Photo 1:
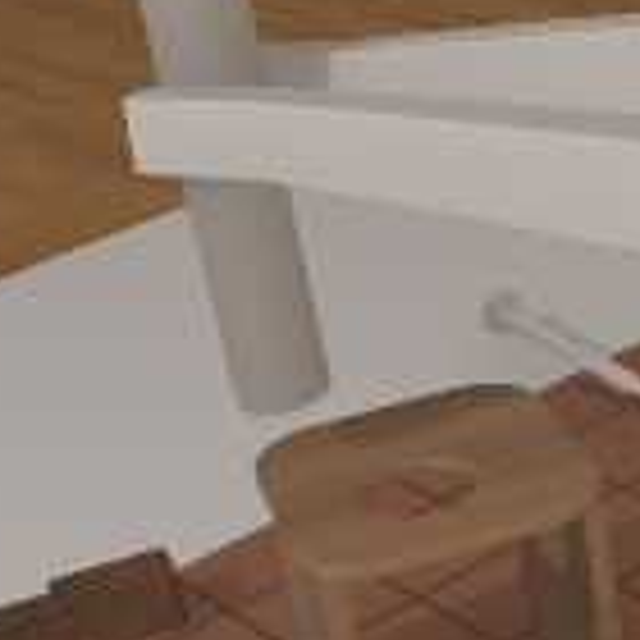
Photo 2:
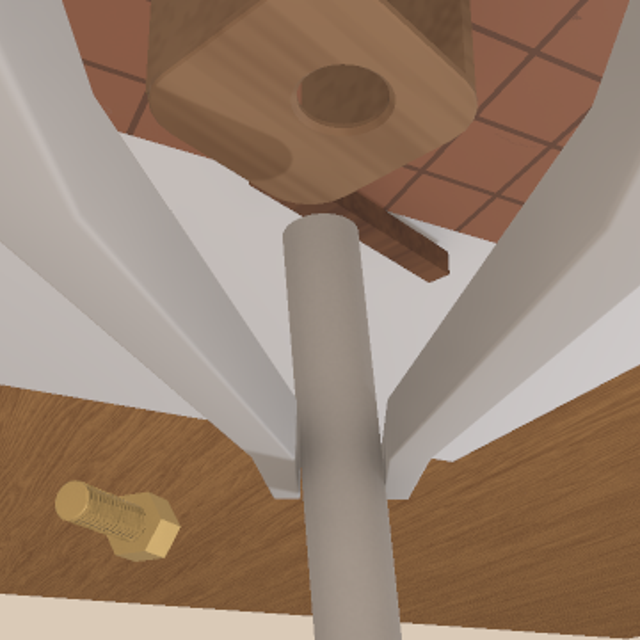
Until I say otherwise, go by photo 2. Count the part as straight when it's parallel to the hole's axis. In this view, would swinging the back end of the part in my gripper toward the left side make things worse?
No
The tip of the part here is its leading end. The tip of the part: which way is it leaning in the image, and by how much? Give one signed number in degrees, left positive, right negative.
4°
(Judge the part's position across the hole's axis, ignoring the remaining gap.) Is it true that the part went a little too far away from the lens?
Yes
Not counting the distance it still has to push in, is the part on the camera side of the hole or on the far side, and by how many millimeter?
On the far side, 22 mm.
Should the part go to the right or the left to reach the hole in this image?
The right
